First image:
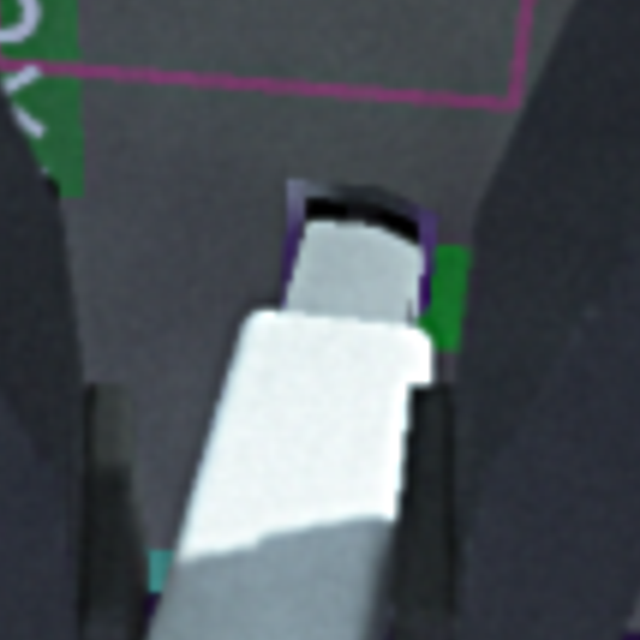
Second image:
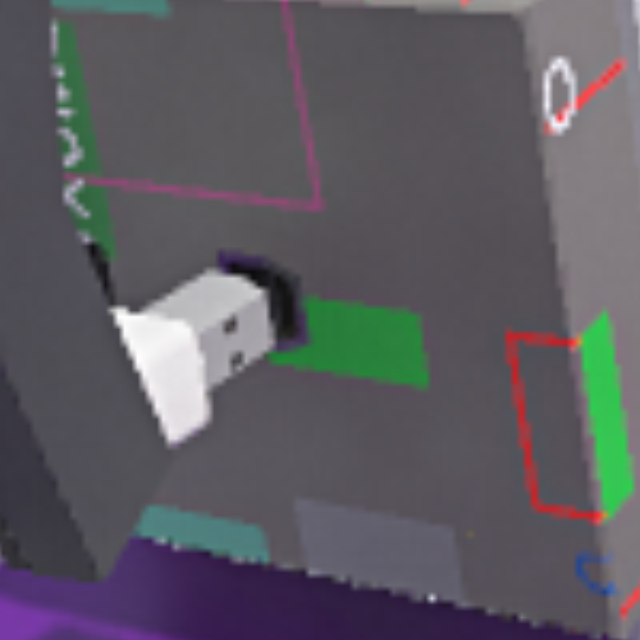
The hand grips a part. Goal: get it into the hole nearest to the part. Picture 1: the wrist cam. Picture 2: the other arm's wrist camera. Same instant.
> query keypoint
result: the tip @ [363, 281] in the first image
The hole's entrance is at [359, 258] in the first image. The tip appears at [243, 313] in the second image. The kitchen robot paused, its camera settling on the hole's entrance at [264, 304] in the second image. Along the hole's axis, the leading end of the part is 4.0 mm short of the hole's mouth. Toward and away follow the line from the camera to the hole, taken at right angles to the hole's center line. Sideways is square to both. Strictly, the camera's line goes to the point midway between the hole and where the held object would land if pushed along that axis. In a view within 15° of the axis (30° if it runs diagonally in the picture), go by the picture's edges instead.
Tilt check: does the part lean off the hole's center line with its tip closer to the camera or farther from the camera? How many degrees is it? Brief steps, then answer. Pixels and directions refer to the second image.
If it were straight, the part would be seen about 46° from end-on
It's seen about 49° from end-on
Its tail end leans 49 - 46 = 3° farther from the camera, so its tip points closer to the camera
So: closer, 3°
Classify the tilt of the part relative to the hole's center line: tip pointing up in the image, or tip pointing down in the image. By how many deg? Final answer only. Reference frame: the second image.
down, 6°
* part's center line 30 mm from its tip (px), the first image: [287, 579]
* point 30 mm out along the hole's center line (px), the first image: [329, 572]
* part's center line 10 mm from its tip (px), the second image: [174, 356]
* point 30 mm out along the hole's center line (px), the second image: [75, 461]
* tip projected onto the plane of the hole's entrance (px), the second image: [266, 294]
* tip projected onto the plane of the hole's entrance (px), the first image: [367, 243]
